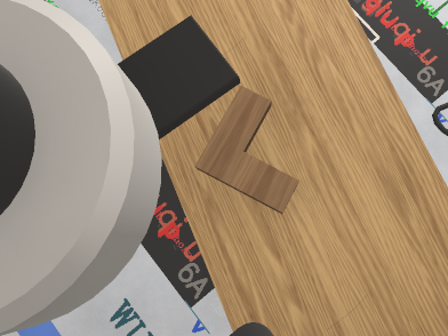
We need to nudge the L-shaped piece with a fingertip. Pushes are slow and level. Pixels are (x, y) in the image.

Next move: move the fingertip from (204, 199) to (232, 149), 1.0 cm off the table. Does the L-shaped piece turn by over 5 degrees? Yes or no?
Yes

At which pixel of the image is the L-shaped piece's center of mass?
(245, 153)

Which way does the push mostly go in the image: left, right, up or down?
up
